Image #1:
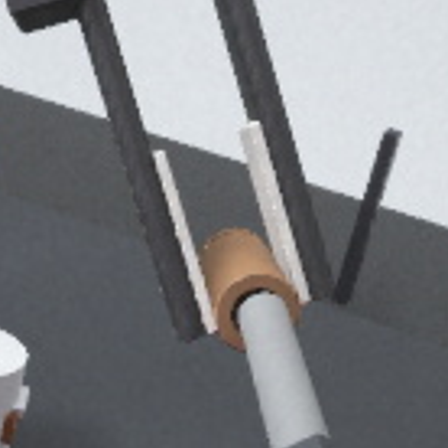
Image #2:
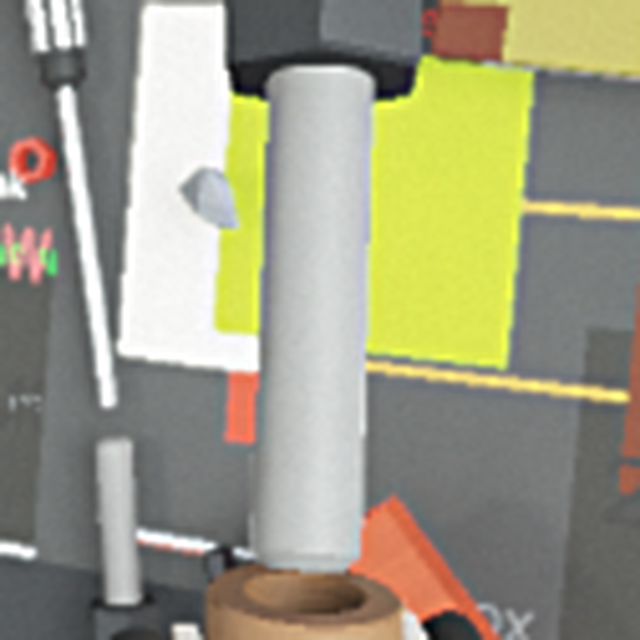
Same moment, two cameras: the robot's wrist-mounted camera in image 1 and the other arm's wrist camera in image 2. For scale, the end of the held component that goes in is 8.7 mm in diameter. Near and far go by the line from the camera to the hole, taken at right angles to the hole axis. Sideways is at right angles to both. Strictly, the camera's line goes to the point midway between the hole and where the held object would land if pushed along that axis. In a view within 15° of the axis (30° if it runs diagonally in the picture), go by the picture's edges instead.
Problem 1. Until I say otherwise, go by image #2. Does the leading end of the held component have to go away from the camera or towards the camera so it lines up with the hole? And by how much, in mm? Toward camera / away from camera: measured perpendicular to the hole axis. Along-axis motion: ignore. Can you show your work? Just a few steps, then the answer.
Image #2: tip at (304, 569), hole at (305, 592)
Image #1: tip at (261, 309), hole at (257, 314)
Let g be the gap along the axis, d the offset away from image #2's camera, and s the offset to the right in image #2
s ≈ -0.2 mm
In image #2 it looks 1.7 mm out along the axis: 0.95 g + 0.33 d = 1.7
In image #1 it looks -0.6 mm out along the axis: 0.37 g + 0.85 d - 0.37 s = -0.6
Solving: g = 2.4 mm, d = -1.9 mm
=> Away, 1.9 mm
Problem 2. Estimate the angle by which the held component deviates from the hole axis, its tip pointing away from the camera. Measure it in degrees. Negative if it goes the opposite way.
-17
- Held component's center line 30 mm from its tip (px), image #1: (296, 429)
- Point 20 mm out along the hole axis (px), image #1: (278, 357)
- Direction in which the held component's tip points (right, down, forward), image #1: [-0.12, -0.56, 0.82]
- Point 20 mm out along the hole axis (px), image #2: (317, 342)
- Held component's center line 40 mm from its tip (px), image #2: (320, 75)
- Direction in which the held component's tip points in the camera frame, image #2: [-0.06, 0.98, -0.18]
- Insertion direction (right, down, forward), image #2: [-0.03, 0.99, 0.11]
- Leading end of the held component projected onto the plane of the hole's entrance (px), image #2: (302, 600)
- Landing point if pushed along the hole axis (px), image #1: (258, 304)
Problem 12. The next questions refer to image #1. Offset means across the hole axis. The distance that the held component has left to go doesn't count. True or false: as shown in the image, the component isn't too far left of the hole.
True
